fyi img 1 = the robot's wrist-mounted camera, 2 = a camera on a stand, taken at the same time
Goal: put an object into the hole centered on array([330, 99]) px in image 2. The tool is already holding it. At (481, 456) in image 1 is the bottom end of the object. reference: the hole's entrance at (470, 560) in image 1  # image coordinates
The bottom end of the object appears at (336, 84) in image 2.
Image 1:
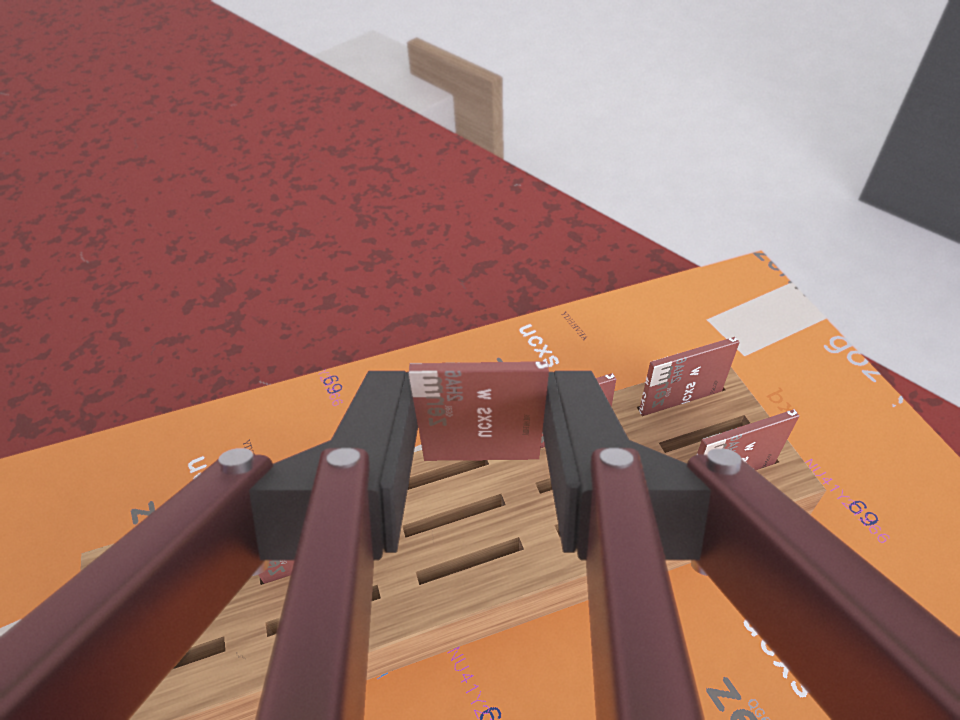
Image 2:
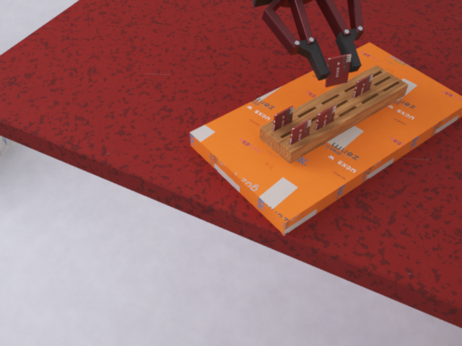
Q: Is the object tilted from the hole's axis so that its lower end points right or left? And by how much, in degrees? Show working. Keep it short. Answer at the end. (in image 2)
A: Lower end at (336, 84)
30 mm back along its center line: (339, 58)
If it were straight, that would be at (341, 59)
The difference has a component of 1.9 px left
At about 1.06 px/mm, that's 1.9 / 1.06 = 1.8 mm
Its rear end leans asin(1.8 / 30) = 3° that way, so its lower end points right
Answer: Right, 3°
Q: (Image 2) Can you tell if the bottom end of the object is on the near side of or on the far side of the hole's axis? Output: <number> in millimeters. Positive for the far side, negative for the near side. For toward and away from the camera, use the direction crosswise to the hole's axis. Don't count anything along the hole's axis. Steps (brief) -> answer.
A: Image 2: lower end at (336, 84), hole at (330, 99)
Image 1: lower end at (481, 456), hole at (470, 560)
Let g be the gap along the axis, d the offset away from image 2's camera, and s the offset to the right in image 2
s ≈ 2.7 mm
In image 2 it looks 15.2 mm out along the axis: 0.79 g + 0.61 d = 15.2
In image 1 it looks 20.5 mm out along the axis: 0.42 g - 0.69 d + 0.59 s = 20.5
Solving: g = 27.5 mm, d = -10.7 mm
Answer: -10.7
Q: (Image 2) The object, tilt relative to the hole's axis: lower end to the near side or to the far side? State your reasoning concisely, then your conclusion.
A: If it were straight, the object would be seen about 54° from end-on
It's seen about 57° from end-on
Its rear end leans 57 - 54 = 3° to the far side, so its lower end points to the near side
Answer: Near side
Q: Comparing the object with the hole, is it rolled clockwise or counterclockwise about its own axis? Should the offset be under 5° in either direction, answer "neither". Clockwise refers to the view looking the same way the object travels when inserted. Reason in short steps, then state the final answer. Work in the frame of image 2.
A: Across its lower end, its midline runs from (325, 87) to (346, 82)
Matched to the hole, that would run from (327, 89) to (344, 80)
So it's rolled about 19° clockwise
Answer: Clockwise
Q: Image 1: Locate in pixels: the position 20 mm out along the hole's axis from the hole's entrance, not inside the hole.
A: (465, 518)
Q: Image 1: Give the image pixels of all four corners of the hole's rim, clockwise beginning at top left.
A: (415, 571), (519, 536), (524, 549), (419, 585)
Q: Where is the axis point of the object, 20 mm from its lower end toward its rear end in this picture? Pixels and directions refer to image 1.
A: (479, 404)
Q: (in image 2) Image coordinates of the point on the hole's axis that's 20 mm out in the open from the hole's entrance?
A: (333, 83)
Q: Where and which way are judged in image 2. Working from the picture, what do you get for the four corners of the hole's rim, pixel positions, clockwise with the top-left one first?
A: (320, 103), (337, 93), (340, 95), (323, 104)
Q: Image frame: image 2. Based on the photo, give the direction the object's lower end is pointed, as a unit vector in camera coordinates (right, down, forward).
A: [0.03, 0.73, 0.69]
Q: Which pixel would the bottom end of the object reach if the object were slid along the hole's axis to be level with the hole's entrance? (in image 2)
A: (331, 106)
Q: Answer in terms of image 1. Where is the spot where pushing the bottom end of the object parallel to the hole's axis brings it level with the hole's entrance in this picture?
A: (486, 519)
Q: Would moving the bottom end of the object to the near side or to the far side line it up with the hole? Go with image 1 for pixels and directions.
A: Near side
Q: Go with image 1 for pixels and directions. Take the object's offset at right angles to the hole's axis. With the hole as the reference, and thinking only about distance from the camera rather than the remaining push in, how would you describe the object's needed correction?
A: Closer to the camera
